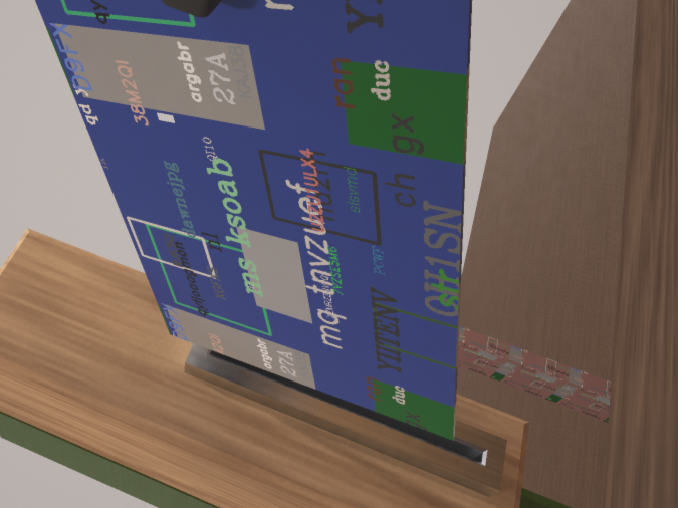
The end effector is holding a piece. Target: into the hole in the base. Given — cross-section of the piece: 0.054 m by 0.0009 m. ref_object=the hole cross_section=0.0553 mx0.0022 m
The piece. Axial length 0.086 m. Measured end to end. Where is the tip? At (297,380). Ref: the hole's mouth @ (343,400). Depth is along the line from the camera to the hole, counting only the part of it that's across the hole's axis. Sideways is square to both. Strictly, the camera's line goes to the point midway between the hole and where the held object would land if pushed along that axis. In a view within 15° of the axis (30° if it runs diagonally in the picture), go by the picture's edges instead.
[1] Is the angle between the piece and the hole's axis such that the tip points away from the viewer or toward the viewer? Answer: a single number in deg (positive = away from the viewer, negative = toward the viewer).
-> -3

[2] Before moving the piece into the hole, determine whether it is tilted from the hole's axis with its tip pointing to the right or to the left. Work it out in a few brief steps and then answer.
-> Tip at (297,380)
50 mm back along its center line: (248,163)
If it were straight, that would be at (365,225)
The difference has a component of 136.1 px to the left
At about 8.08 px/mm, that's 136.1 / 8.08 = 16.8 mm
Its tail end leans asin(16.8 / 50) = 20° that way, so its tip points to the right
=> Right

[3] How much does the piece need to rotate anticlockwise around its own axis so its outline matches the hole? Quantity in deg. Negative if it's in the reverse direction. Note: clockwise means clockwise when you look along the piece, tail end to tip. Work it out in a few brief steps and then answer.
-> Across its tip, its midline runs from (177,335) to (445,435)
Matched to the hole, that would run from (168,350) to (450,416)
So it's rolled about 8° clockwise
=> +8

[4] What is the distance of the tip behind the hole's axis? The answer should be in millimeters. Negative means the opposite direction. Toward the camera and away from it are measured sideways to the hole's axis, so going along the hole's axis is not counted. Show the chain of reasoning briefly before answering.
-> Tip at (297,380), hole at (343,400)
Gap along the axis ≈ 15.4 mm
Pushed straight in, it lands at (284,409)
Its miss has a component of 38.0 px toward the viewer
Scale that way ≈ 4.87 px/mm
Offset = 38.0 / 4.87 = 7.8 mm
=> -7.8
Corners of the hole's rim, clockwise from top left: (214,344), (483,450), (481,461), (211,353)
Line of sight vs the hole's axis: 23°
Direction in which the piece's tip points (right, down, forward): [0.20, 0.74, 0.64]
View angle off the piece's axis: 33°
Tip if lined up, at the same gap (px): (361,371)
